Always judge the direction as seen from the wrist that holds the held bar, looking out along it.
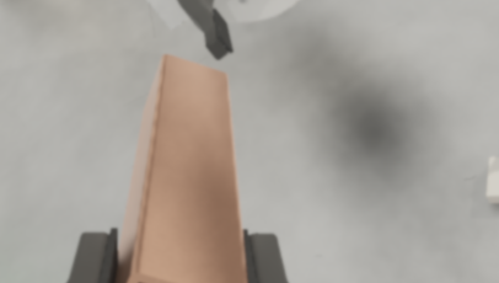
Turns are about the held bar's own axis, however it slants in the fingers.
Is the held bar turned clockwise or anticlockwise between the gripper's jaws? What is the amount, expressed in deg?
17.6 degrees clockwise
